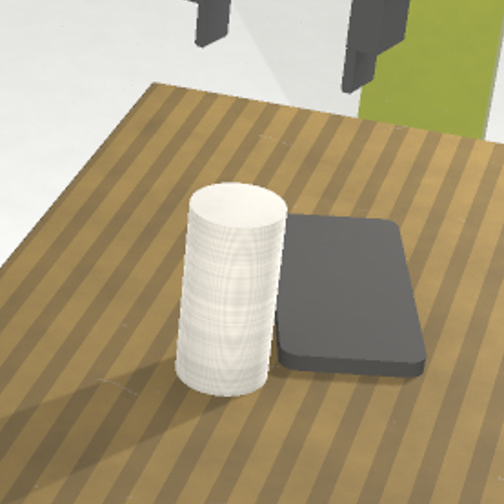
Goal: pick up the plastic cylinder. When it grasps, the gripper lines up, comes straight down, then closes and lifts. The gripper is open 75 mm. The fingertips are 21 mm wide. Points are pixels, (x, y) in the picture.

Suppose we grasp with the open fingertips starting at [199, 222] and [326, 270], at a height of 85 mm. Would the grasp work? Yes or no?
No
